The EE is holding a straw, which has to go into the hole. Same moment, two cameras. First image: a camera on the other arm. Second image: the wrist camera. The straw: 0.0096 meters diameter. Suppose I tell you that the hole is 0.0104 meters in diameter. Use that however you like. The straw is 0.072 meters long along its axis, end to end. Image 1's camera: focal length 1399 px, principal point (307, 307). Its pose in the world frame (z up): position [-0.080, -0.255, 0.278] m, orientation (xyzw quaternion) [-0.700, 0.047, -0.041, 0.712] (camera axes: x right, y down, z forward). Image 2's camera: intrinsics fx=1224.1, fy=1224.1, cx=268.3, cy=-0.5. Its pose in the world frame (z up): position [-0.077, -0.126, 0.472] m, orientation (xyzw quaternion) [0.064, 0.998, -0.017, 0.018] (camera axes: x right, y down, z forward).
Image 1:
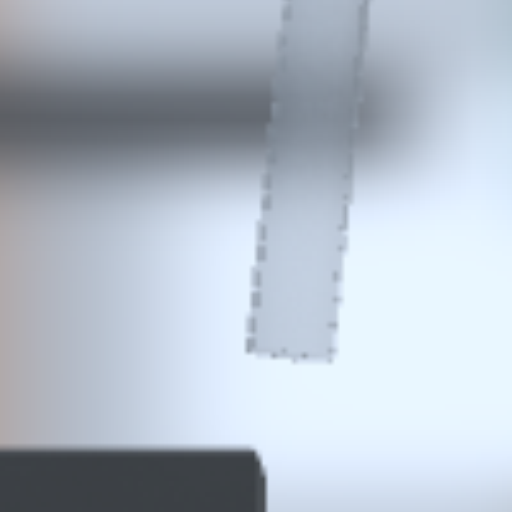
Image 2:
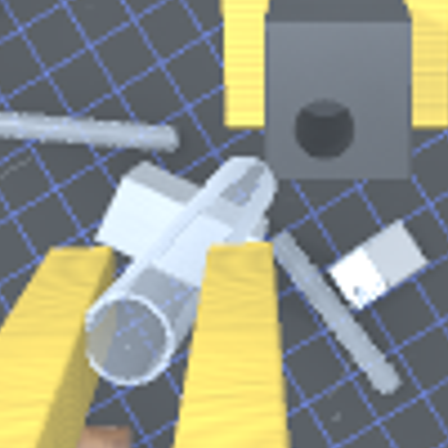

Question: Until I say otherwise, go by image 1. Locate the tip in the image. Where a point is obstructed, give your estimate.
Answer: (289, 356)
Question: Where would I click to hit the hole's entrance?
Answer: (165, 465)
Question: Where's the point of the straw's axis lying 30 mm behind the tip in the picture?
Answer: (317, 88)
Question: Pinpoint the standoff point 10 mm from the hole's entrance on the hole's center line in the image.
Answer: (167, 369)
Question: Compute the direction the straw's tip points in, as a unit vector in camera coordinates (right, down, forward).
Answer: [-0.10, 0.99, -0.11]
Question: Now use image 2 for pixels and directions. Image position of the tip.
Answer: (245, 185)
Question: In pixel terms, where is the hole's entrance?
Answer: (324, 129)
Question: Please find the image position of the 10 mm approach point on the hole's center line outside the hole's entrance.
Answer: (324, 145)
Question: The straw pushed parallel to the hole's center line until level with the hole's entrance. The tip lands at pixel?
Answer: (250, 164)
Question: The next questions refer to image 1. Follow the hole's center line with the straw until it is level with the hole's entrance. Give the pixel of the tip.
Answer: (289, 470)
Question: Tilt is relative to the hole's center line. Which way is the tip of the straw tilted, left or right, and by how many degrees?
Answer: Left, 6 degrees
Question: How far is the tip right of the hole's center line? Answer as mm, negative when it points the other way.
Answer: 13
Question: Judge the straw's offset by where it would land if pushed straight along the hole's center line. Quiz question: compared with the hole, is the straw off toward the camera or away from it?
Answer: Away from it
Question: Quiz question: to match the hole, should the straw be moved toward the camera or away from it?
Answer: Toward it
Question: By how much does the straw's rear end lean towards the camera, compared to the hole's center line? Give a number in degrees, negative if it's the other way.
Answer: 5
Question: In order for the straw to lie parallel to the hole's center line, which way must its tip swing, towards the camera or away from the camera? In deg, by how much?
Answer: towards, 5°
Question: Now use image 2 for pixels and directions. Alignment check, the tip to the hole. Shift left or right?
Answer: right
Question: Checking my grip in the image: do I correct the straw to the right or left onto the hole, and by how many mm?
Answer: Right, 12 mm
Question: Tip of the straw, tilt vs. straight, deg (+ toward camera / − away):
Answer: -4°
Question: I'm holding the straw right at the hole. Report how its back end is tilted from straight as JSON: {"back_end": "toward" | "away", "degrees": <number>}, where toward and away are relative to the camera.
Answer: {"back_end": "toward", "degrees": 4}
